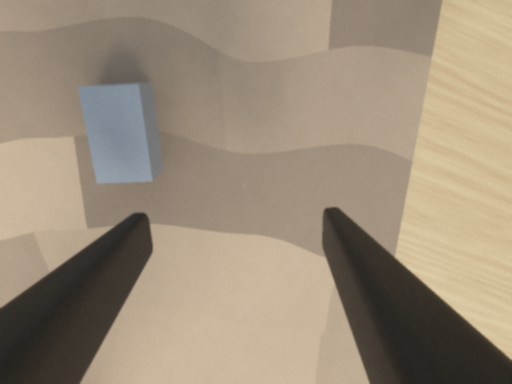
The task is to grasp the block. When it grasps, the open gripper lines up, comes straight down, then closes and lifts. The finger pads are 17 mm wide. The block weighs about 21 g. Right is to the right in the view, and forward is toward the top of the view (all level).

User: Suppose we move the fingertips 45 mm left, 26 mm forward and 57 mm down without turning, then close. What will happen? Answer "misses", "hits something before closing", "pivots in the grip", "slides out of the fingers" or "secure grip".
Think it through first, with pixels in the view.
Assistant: Open fingertips: (88, 133) and (215, 129)
Their height above the table: 3 mm
Way in: clear.
The fingers overlap it by 17 mm from their tips.
Width at the pads: 25 mm
Once gripped, the pads press on it head-on.
Weight: about 21 g
Center of mass: (124, 132), 1 mm horizontally from the middle of where it's gripped
The pads can hold that.
Answer: secure grip
